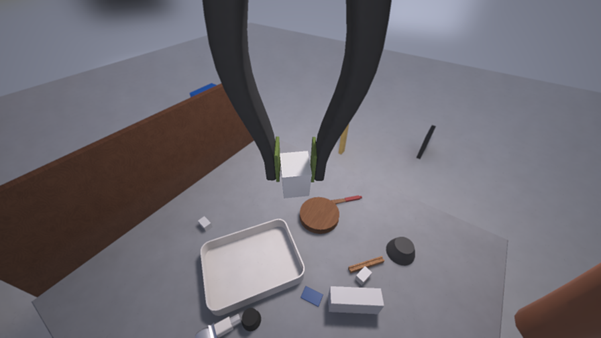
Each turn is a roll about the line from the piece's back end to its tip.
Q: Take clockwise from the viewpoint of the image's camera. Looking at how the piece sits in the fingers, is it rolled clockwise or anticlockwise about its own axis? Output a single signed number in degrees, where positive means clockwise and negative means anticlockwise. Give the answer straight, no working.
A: -7
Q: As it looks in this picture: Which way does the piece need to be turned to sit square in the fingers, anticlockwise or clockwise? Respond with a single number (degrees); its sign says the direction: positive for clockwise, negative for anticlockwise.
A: +7
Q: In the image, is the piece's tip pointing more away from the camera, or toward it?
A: Away
